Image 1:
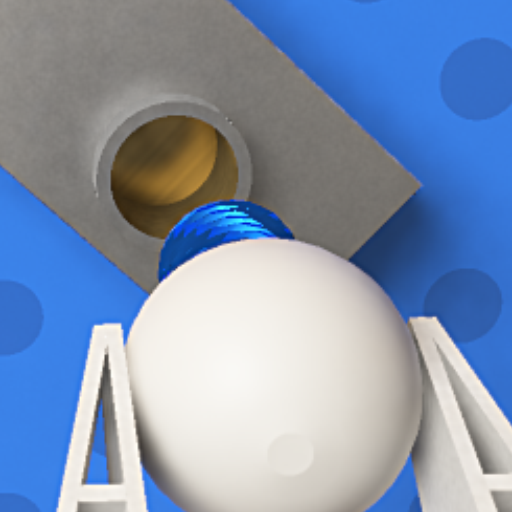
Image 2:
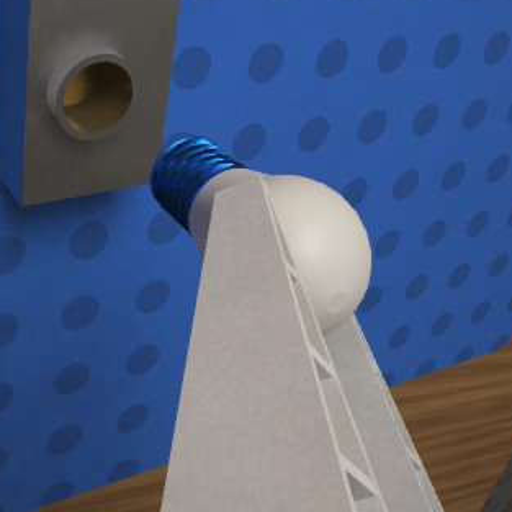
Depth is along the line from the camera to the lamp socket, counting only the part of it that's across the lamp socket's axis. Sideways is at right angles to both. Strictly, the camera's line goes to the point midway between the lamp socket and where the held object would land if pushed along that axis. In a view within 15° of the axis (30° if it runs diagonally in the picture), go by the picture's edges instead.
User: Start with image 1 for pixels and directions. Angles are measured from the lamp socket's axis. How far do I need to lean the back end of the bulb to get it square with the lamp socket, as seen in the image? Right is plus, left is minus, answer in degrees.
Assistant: 3.9°

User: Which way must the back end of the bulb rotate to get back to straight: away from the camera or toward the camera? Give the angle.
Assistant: Away from the camera, 2.5°
